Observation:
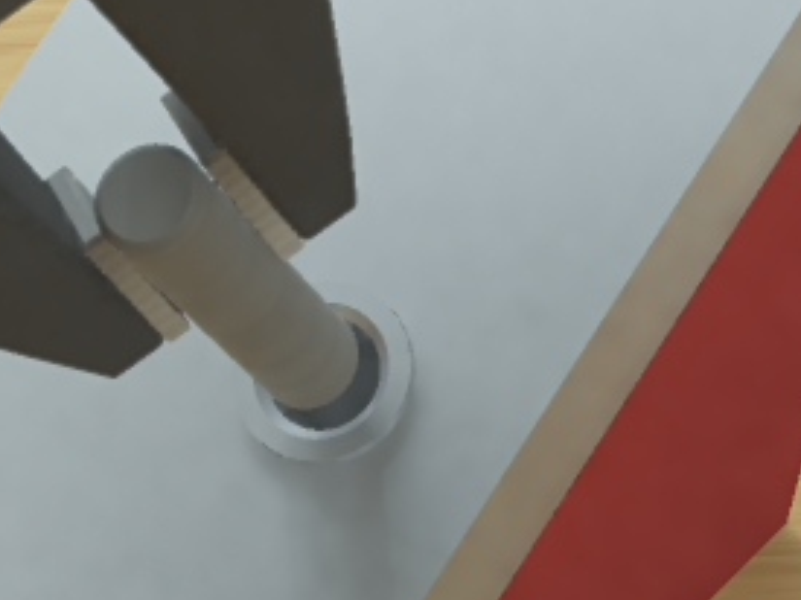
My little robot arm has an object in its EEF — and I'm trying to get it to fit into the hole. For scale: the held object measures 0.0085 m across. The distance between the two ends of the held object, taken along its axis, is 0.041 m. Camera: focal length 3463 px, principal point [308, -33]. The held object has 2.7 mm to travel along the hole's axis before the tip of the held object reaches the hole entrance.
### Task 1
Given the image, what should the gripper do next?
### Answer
It's lined up and straight, so push it straight in.
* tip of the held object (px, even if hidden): [311, 361]
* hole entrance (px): [320, 370]
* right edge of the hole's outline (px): [377, 365]
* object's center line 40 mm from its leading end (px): [150, 199]
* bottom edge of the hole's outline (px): [320, 427]
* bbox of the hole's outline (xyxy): [264, 314, 377, 426]
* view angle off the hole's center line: 23.4°
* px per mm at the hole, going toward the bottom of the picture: 11.7
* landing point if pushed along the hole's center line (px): [320, 370]
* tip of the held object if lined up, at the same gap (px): [311, 360]
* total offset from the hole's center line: 0.1 mm
